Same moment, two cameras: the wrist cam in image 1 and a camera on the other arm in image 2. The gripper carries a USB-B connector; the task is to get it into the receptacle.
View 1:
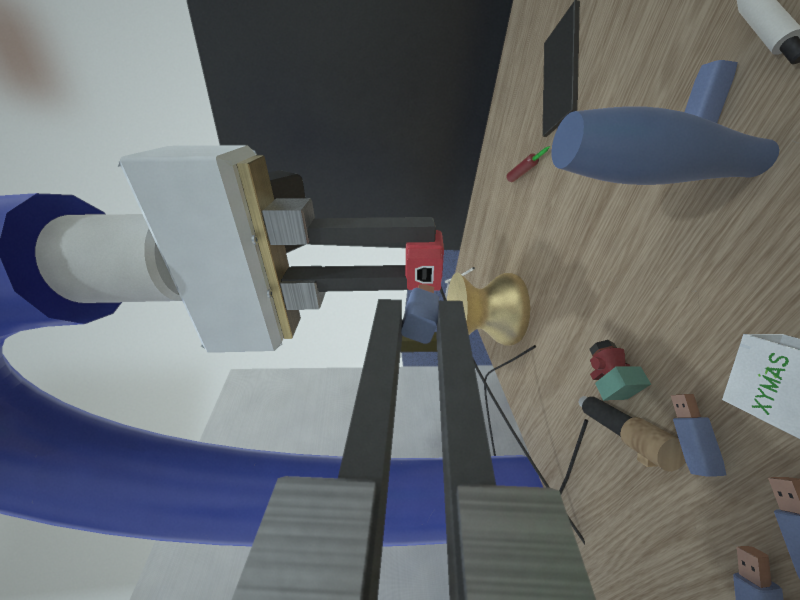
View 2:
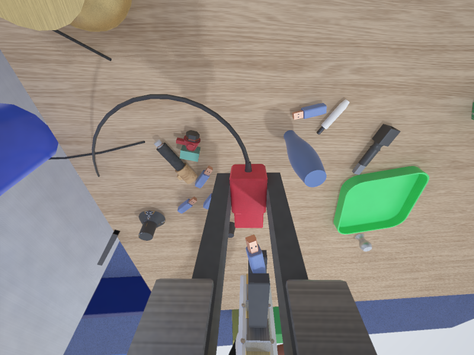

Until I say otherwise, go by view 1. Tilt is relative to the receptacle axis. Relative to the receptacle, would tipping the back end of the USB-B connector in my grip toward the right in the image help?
Yes
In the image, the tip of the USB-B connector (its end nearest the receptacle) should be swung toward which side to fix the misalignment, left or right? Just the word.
left
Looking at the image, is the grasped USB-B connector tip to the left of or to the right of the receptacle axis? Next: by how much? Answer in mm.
0.0 mm
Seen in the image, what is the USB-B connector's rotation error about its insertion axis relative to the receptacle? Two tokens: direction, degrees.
clockwise 18
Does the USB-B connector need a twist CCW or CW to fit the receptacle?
It needs an 18° twist CCW.
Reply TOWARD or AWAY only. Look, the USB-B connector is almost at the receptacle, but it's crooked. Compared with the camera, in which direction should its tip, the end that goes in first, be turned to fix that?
TOWARD
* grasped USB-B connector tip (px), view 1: (424, 291)
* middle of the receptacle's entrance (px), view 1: (424, 274)
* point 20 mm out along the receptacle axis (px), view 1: (424, 294)
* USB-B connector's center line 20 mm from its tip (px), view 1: (421, 308)
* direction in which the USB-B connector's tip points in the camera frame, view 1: [0.10, -0.39, 0.91]
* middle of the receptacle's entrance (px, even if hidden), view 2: (248, 218)
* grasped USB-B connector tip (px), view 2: (251, 238)
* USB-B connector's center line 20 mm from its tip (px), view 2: (255, 256)
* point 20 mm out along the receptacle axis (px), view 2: (249, 238)
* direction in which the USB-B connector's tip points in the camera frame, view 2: [-0.20, -0.88, -0.43]
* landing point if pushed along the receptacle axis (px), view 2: (250, 218)
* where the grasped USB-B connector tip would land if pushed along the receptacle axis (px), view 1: (424, 272)
